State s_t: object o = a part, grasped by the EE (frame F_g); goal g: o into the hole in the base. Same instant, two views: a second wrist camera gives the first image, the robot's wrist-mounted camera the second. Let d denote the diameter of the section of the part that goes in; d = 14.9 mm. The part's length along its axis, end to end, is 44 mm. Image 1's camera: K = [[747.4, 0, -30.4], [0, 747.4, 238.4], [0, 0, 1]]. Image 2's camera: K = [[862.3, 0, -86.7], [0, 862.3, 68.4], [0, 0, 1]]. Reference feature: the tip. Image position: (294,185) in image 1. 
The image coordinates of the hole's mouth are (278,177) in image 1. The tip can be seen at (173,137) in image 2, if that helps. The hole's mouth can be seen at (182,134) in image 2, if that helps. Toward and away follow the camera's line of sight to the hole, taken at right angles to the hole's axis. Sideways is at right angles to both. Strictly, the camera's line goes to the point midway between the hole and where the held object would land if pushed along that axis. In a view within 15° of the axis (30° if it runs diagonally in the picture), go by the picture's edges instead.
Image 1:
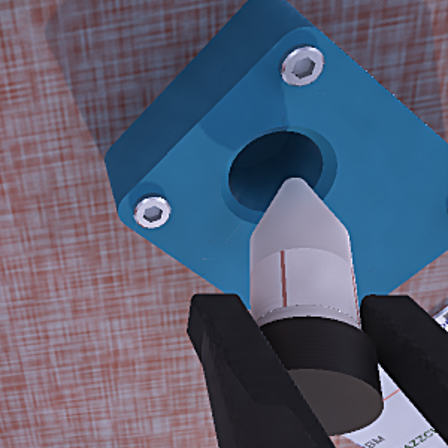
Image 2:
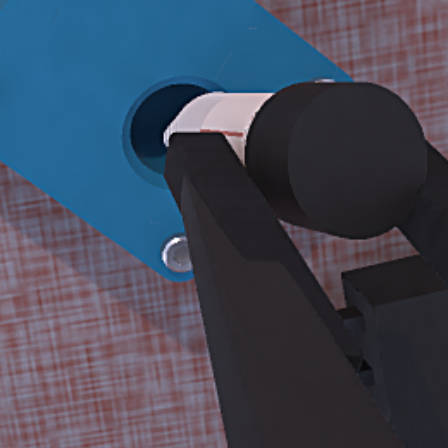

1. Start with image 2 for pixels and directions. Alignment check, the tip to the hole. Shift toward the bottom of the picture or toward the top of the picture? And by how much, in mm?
down, 0.2 mm
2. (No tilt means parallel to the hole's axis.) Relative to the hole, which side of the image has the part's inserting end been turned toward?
Left
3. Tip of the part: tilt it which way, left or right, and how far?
11° to the right
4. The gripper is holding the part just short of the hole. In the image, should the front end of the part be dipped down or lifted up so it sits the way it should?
up
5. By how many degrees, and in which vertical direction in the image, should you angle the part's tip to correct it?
15° up
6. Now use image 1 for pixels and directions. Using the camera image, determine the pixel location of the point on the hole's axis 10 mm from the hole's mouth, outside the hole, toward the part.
(297,206)
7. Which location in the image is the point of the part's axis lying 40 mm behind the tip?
(308,382)
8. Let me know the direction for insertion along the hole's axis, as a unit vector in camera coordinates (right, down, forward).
[0.03, -0.55, 0.83]
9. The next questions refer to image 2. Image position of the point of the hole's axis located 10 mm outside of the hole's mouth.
(201,155)
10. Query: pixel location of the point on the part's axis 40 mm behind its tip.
(338,157)
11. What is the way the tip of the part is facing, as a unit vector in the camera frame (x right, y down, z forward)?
[-0.18, 0.02, 0.98]
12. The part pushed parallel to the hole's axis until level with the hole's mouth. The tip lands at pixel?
(169,132)
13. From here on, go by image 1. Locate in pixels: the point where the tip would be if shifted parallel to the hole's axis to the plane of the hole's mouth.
(289,178)
